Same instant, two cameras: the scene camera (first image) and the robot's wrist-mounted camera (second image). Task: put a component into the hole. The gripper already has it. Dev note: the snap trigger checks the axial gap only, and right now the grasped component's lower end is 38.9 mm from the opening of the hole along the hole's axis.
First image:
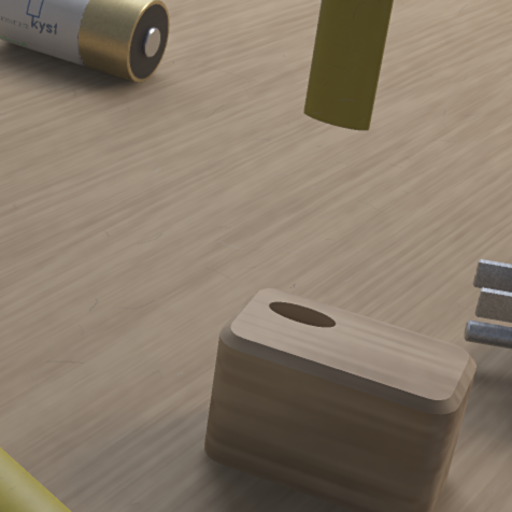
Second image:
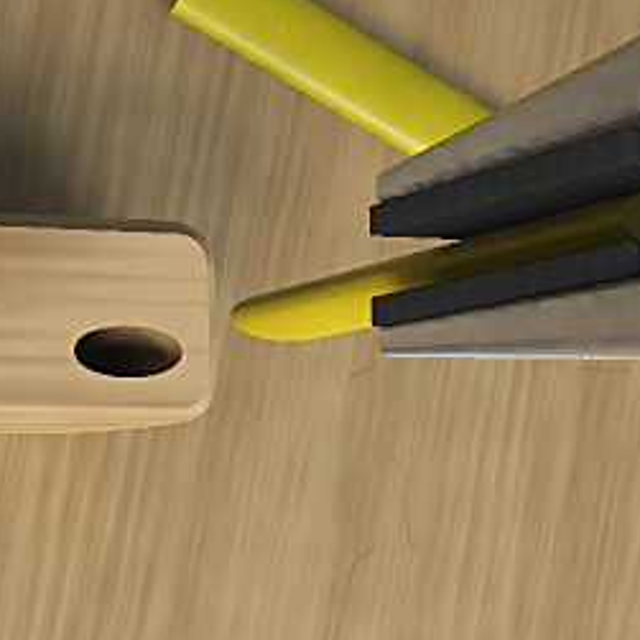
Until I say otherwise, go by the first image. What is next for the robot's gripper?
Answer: It's lined up and straight, so guide it straight in.
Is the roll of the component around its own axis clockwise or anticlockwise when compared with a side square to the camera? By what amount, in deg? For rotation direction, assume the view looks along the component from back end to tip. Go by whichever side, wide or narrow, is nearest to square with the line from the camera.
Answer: clockwise, 14.7°
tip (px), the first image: (336, 120)
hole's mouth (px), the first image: (302, 314)
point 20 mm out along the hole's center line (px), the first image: (319, 219)
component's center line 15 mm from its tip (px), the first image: (350, 36)
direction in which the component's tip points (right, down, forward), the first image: [-0.14, 0.85, 0.51]
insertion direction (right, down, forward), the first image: [-0.15, 0.85, 0.50]
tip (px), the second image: (287, 316)
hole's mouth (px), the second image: (128, 351)
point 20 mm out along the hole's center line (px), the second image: (202, 335)
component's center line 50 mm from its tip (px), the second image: (619, 237)
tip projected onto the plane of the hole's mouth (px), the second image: (128, 351)
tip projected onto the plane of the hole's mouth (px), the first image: (302, 314)
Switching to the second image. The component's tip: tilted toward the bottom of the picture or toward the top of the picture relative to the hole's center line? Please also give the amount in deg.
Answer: down, 0.5°
